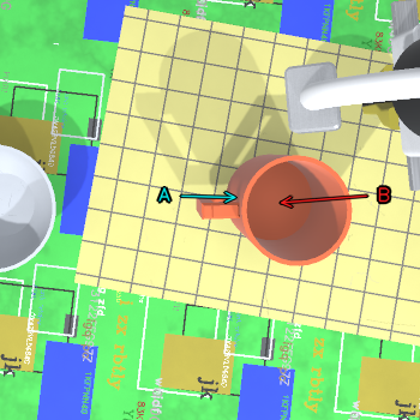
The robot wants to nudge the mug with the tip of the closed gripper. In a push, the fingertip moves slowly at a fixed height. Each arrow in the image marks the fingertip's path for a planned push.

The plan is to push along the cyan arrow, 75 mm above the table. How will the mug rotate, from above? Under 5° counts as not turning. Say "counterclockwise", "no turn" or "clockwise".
no turn
